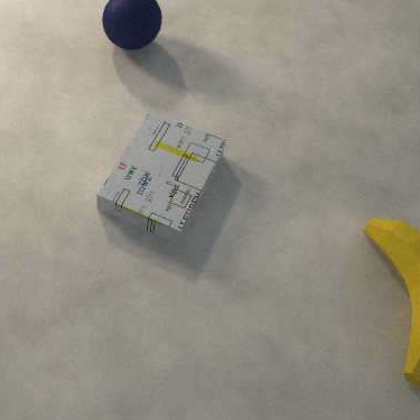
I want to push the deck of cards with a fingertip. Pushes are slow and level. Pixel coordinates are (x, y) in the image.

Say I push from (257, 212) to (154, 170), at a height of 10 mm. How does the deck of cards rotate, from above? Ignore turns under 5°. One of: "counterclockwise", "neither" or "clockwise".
neither
